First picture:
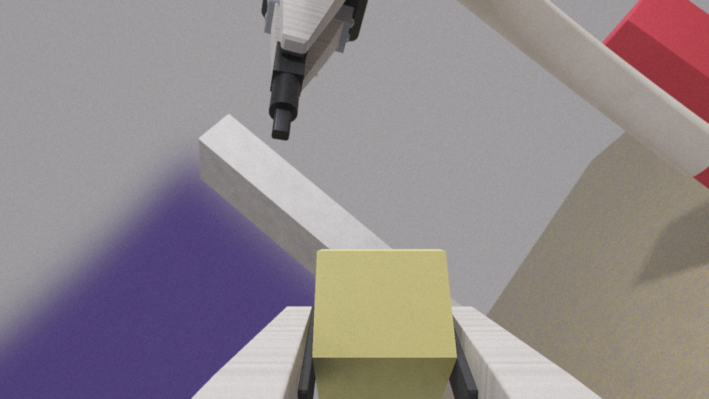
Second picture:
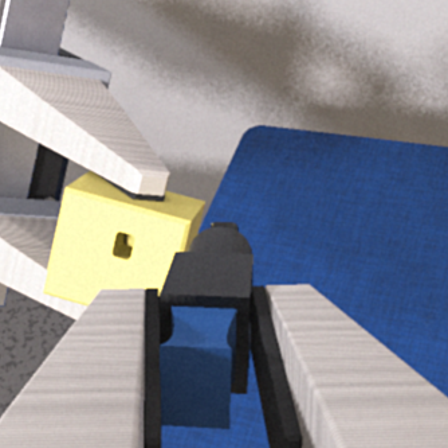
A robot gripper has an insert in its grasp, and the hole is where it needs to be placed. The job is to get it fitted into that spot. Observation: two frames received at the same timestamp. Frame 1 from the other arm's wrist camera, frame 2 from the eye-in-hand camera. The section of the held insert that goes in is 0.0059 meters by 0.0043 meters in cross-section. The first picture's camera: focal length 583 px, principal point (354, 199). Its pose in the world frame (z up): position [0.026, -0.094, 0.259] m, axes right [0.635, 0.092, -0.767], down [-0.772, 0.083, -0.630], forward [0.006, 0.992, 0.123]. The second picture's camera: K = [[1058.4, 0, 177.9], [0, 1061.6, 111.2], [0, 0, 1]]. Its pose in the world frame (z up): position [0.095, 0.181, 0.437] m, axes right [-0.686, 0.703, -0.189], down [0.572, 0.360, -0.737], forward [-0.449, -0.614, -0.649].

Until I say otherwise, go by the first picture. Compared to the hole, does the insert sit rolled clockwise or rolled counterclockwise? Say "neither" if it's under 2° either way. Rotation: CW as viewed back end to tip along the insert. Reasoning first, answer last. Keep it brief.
Across its tip, its midline runs from (271, 133) to (289, 136)
Matched to the hole, that would run from (271, 135) to (289, 135)
So it's rolled about 12° counterclockwise
Final answer: counterclockwise
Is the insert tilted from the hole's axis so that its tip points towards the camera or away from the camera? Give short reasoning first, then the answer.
Tip at (280, 135)
30 mm back along its center line: (287, 79)
If it were straight, that would be at (286, 74)
The difference has a component of 5.0 px away from the camera
At about 2.09 px/mm, that's 5.0 / 2.09 = 2.4 mm
Its back end leans asin(2.4 / 30) = 5° that way, so its tip points towards the camera
Final answer: towards
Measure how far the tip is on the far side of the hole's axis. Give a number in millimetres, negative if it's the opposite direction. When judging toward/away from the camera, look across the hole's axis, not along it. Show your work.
The first picture: tip at (280, 135), hole at (362, 284)
The second picture: tip at (224, 240), hole at (123, 245)
Let g be the gap along the axis, d the offset away from the first picture's camera, and s the offset to the right in the first picture
s ≈ -23.9 mm
In the first picture it looks 49.3 mm out along the axis: 0.88 g - 0.47 d - 0.05 s = 49.3
In the second picture it looks 10.8 mm across the axis (right is positive): 0.83 d + 0.55 s = 10.8
Solving: g = 70.1 mm, d = 28.8 mm
Final answer: 28.8
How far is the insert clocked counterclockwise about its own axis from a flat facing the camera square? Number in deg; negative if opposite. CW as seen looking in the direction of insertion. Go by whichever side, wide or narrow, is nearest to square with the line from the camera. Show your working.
Across its tip, its midline runs from (271, 133) to (289, 136)
Square to the camera, that would run from (271, 134) to (289, 136)
So it's rolled about 2° counterclockwise
Final answer: 2
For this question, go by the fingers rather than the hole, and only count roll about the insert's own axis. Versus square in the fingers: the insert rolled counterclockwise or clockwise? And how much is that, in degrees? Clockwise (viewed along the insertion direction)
2° clockwise
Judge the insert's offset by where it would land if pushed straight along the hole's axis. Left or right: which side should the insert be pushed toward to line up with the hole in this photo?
right
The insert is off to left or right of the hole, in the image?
Left
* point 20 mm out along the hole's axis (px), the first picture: (361, 211)
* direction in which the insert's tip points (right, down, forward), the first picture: [0.00, 0.76, -0.66]
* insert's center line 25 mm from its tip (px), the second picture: (214, 289)
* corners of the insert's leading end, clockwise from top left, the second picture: (210, 221), (238, 222), (237, 259), (210, 258)
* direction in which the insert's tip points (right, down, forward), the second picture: [0.09, -0.14, 0.99]
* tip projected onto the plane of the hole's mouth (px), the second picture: (265, 164)
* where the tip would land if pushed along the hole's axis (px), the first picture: (260, 333)
